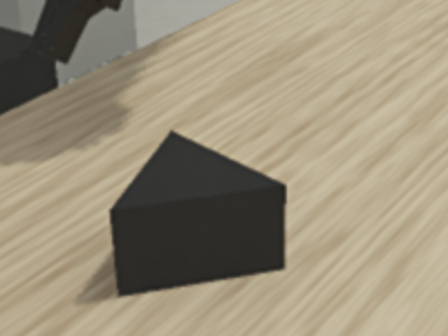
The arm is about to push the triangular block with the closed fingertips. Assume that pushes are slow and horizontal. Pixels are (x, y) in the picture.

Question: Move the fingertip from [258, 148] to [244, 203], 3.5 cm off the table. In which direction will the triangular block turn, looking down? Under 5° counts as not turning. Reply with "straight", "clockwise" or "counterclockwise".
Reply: clockwise
